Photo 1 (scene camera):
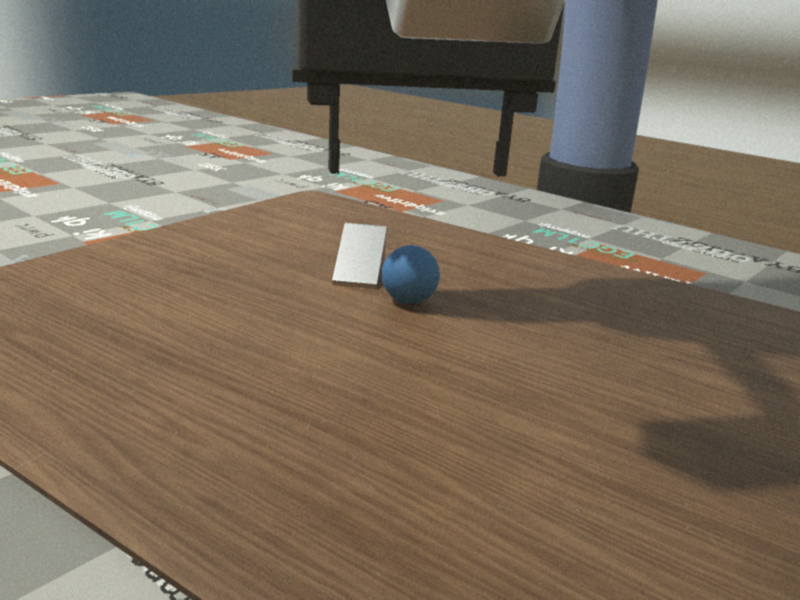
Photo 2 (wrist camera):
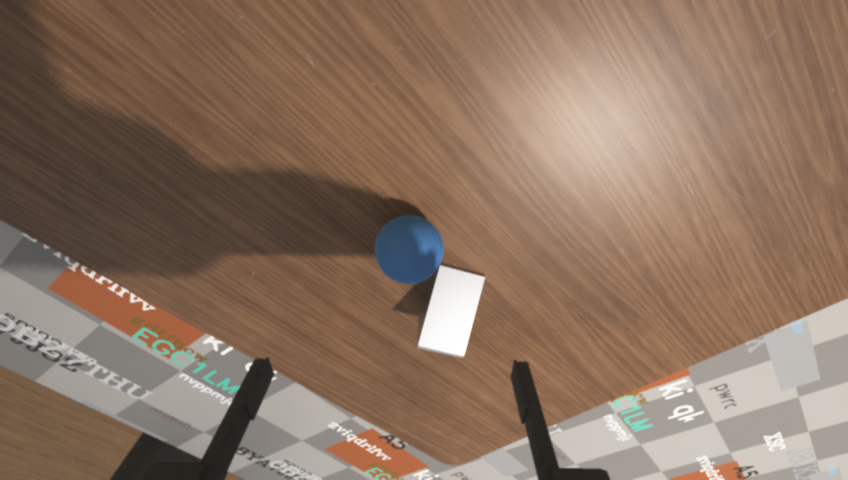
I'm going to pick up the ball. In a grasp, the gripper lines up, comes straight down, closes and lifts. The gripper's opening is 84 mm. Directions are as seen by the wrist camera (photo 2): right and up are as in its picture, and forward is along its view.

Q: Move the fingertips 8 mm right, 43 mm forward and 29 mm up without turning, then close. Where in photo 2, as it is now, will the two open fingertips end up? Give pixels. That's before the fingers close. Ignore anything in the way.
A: (329, 272) and (506, 273)

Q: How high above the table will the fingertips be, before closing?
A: 14 mm

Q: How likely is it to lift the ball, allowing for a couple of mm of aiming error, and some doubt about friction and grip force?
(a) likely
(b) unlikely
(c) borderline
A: b

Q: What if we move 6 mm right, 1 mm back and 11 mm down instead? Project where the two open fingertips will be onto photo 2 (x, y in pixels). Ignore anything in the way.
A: (287, 397) and (530, 400)

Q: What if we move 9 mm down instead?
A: (271, 390) and (512, 393)

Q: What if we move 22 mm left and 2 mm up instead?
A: (208, 358) and (447, 361)
